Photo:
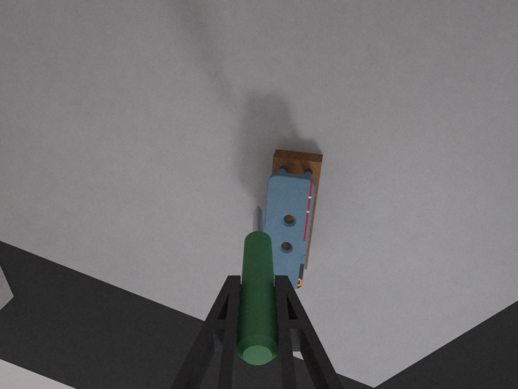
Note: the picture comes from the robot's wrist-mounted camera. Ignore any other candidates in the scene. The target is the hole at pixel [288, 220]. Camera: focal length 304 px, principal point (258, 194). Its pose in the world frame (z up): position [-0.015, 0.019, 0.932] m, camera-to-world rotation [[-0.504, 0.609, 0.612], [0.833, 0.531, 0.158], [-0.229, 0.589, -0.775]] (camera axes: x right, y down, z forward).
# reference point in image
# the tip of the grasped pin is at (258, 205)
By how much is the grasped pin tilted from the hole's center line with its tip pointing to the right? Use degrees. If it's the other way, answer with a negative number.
-12

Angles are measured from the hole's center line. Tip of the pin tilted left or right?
Left
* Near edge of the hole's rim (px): (290, 216)
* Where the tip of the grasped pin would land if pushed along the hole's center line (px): (258, 204)

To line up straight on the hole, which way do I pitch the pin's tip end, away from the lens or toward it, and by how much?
Toward the lens, 4°
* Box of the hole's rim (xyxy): [283, 215, 294, 225]

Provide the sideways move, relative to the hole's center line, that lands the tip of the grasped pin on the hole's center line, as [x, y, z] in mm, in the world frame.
[-3.0, 19.0, 1.4]

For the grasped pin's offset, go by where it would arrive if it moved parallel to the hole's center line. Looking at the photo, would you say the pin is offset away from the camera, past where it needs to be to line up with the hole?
No

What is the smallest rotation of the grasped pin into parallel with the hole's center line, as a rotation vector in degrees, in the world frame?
[10, 7, 2]

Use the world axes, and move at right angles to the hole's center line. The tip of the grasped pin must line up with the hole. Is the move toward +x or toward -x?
-x
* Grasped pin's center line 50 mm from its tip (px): (257, 261)

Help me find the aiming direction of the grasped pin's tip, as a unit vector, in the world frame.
[0.29, -0.09, -0.95]
